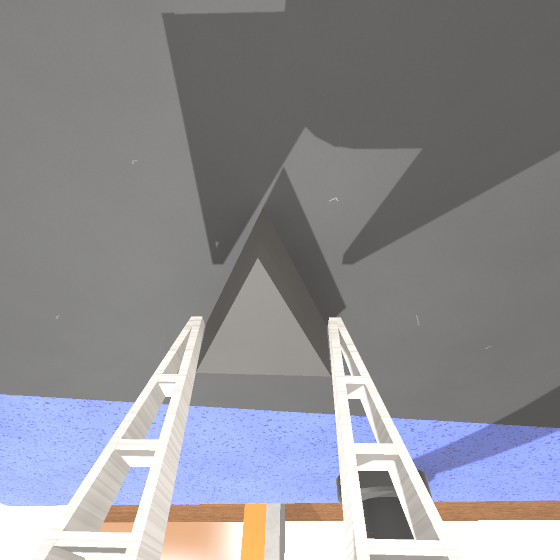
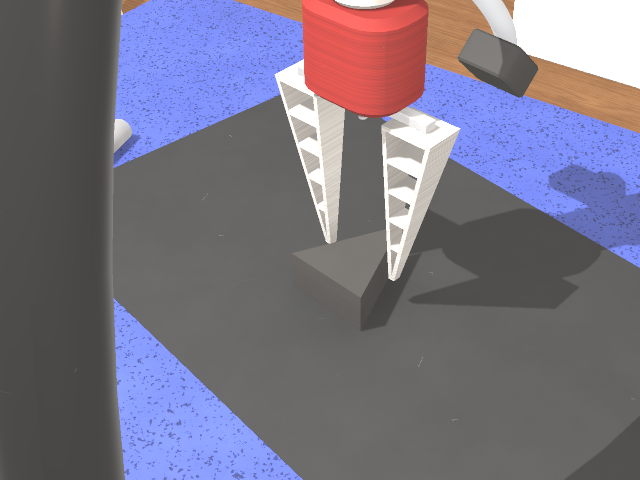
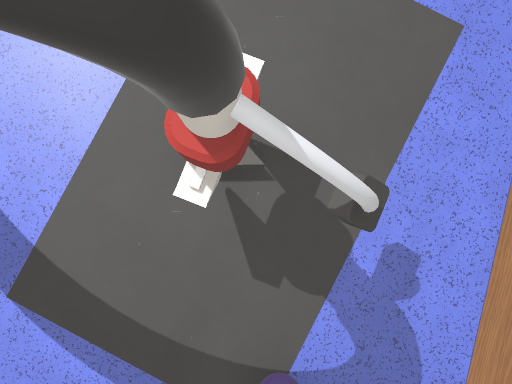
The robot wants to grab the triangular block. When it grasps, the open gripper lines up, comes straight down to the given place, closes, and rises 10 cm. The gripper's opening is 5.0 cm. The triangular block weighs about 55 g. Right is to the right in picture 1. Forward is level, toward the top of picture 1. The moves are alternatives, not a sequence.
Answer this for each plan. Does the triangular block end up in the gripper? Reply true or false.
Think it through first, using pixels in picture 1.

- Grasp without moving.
Open fingertips: (203, 320) and (328, 321)
Their height above the table: 2.3 cm
Way in: clear.
The fingers overlap it by 0.5 cm from their tips.
Width at the pads: 3.5 cm
Once gripped, the pads press on it about 25° from head-on.
Weight: about 55 g
Center of mass: (263, 317), 0.8 cm horizontally from the middle of where it's gripped
The pads can hold that.
Answer: true

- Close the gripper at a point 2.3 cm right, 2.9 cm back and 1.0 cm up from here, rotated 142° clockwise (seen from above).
Open fingertips: (275, 398) and (371, 363)
Their height above the table: 3.3 cm
Way in: clear.
Between the pads: nothing. They close 0.5 cm short of it.
Answer: false

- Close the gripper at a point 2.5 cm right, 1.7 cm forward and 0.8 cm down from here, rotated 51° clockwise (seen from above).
Open fingertips: (288, 236) and (364, 310)
Their height above the table: 1.5 cm
Way in: clear.
Between the pads: nothing. They close 0.5 cm to the side of it.
Answer: false

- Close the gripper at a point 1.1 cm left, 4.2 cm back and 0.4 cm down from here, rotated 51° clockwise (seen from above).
Open fingertips: (208, 344) and (279, 387)
Their height above the table: 1.9 cm
Way in: a finger hits the triangular block at (203, 357).
Answer: false

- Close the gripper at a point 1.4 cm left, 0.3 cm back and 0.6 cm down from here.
Open fingertips: (173, 313) and (292, 313)
Their height above the table: 1.7 cm
Way in: a finger hits the triangular block at (303, 339).
Answer: false
